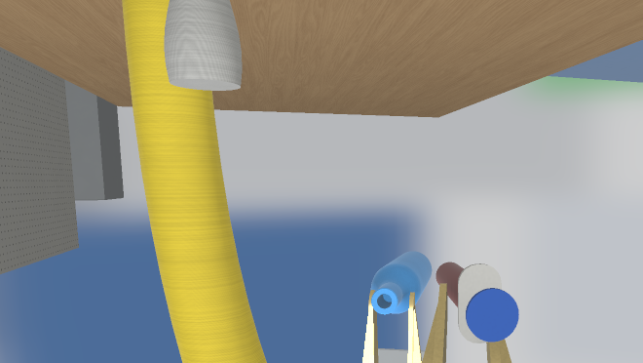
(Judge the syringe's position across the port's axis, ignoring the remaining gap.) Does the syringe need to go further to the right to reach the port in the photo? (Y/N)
N

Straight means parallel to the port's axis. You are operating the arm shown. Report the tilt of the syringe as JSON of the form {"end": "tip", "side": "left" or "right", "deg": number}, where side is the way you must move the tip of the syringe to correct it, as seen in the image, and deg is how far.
{"end": "tip", "side": "right", "deg": 10}

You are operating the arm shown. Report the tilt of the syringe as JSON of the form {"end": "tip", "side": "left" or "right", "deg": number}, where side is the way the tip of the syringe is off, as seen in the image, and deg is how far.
{"end": "tip", "side": "left", "deg": 10}

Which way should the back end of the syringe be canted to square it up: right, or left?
It should be canted left.

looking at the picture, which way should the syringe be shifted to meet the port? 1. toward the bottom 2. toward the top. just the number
1

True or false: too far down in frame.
False

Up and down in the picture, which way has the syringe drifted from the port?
Up
